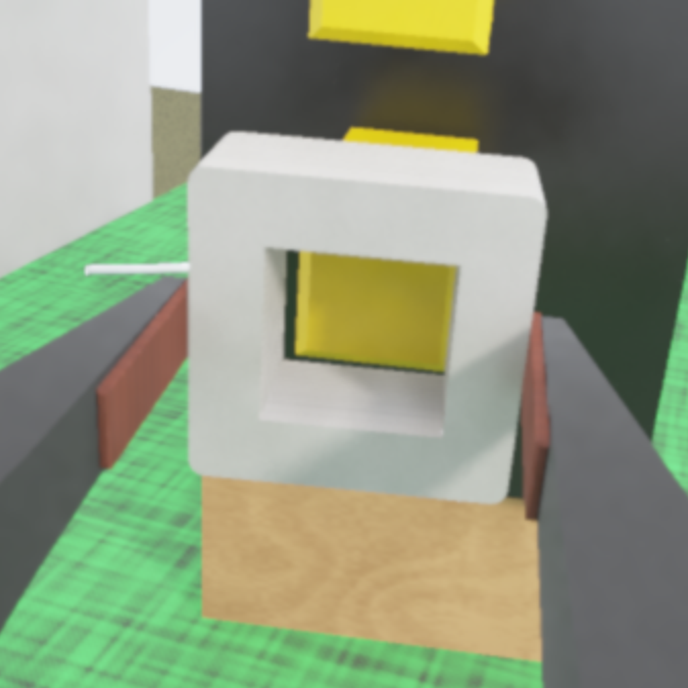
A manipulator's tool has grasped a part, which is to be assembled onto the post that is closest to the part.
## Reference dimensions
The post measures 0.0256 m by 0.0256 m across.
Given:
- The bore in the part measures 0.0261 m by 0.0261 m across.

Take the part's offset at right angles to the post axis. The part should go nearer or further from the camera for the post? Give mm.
Further, 1 mm.
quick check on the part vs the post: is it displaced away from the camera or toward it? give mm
toward the camera, 1 mm
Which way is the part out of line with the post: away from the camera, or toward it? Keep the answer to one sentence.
It is out of line toward the camera.
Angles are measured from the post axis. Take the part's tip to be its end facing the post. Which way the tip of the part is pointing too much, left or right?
It points too much to the left.
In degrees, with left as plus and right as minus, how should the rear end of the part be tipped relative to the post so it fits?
+2°
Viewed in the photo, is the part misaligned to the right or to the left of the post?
Left
